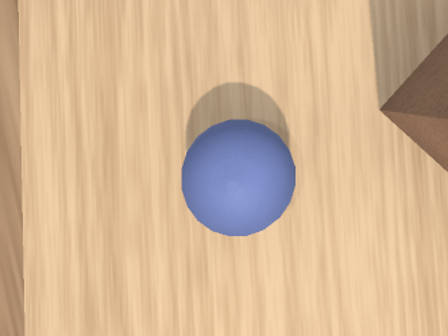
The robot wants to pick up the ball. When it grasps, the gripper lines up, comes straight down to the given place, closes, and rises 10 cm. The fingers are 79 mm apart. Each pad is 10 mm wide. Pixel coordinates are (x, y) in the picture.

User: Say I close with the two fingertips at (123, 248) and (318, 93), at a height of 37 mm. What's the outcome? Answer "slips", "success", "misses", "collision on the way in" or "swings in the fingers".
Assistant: slips
